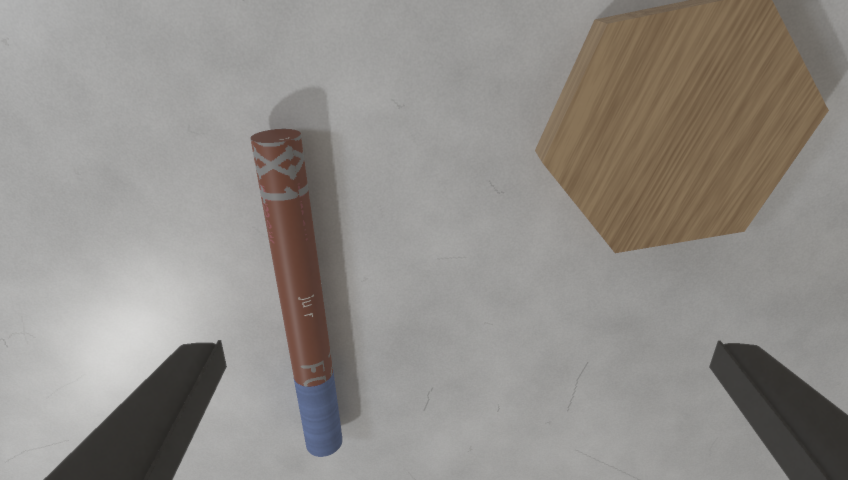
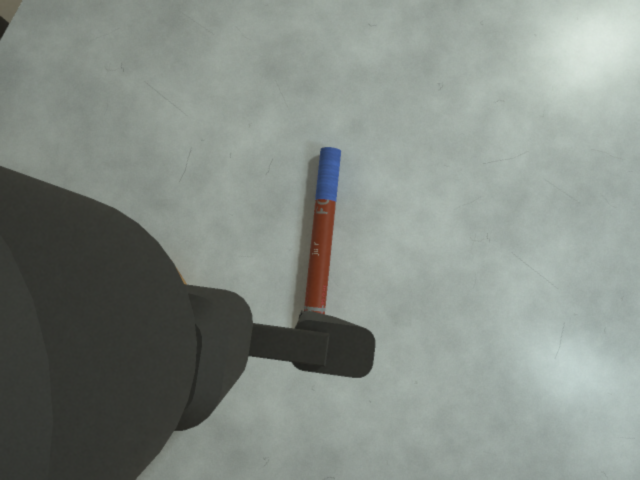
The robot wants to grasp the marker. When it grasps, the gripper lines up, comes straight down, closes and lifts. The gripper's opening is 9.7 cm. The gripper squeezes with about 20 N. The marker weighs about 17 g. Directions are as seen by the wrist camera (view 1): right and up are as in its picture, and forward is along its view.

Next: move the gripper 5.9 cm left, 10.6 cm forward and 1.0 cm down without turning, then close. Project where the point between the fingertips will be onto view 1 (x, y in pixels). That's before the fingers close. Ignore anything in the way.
(298, 320)

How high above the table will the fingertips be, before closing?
0.4 cm

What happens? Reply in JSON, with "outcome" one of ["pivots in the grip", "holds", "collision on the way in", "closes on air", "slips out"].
{"outcome": "holds"}

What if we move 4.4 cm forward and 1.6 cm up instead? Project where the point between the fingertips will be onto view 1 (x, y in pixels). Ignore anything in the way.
(456, 261)
